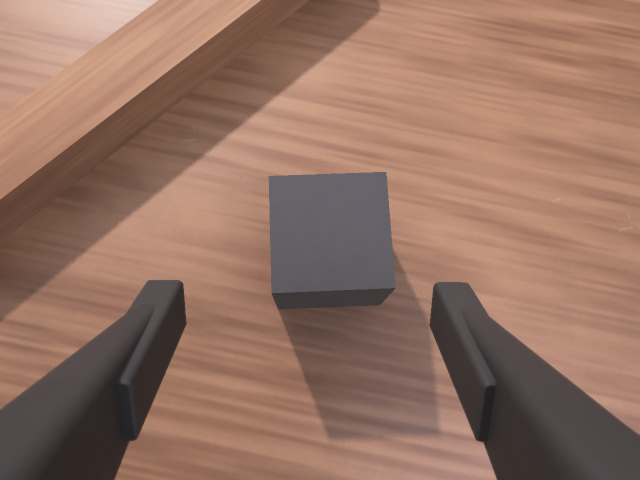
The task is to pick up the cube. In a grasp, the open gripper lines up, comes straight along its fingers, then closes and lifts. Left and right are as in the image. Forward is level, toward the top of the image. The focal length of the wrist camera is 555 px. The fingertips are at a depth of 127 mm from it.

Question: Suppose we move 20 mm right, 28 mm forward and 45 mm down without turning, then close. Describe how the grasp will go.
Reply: A finger hits the cube on the way in.

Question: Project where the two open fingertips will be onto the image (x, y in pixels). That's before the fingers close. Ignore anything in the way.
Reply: [283, 235] and [458, 237]

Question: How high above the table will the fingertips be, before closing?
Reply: 26 mm
